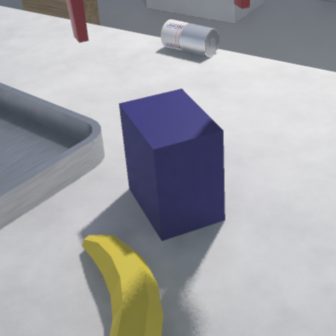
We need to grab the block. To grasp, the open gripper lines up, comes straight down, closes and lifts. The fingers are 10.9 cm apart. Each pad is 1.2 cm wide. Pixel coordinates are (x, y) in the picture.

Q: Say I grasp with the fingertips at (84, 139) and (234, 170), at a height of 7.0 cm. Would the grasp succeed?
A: No
